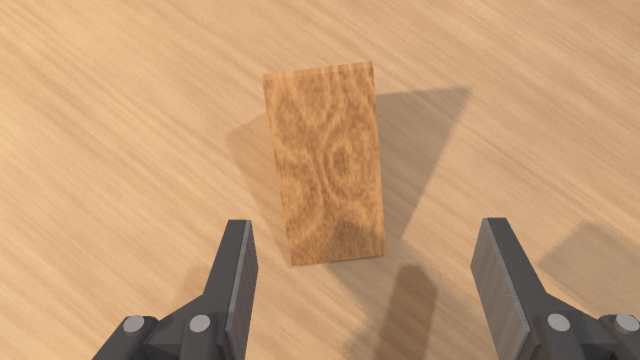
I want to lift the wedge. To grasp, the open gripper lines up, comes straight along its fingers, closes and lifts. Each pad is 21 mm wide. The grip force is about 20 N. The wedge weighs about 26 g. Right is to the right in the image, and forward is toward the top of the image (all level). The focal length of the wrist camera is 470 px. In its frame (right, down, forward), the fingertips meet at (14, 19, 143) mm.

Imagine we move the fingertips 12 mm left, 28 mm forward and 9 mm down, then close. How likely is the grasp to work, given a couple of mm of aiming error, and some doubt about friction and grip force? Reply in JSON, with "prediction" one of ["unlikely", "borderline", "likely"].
{"prediction": "borderline"}

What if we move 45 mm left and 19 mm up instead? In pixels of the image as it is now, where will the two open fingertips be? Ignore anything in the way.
(77, 245) and (326, 244)

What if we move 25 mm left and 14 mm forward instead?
(174, 200) and (390, 198)
